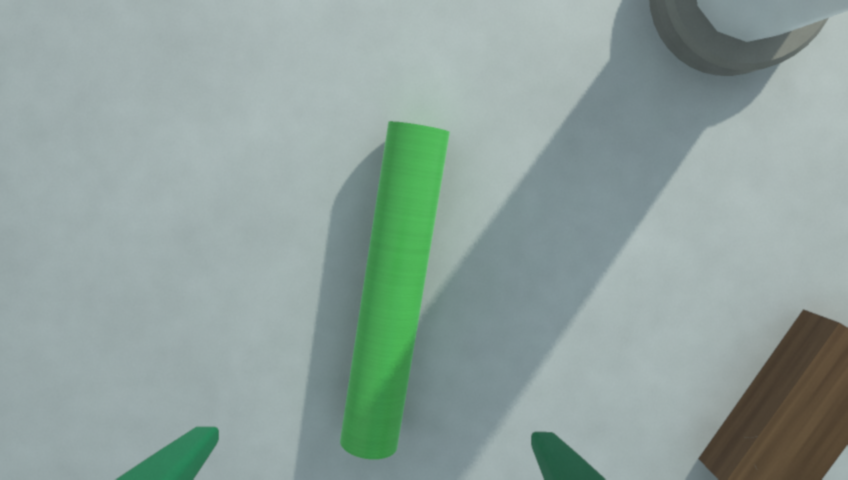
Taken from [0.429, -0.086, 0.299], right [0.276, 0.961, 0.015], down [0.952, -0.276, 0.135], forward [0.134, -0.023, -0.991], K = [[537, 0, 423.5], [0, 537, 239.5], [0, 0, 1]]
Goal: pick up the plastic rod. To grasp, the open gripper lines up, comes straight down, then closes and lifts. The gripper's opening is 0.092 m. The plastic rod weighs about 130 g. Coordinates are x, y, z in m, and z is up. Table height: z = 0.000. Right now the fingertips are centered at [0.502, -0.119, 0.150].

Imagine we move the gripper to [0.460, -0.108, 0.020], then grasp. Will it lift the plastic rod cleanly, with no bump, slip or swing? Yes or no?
Yes

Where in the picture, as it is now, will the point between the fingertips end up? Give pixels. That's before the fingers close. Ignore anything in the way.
[392, 236]
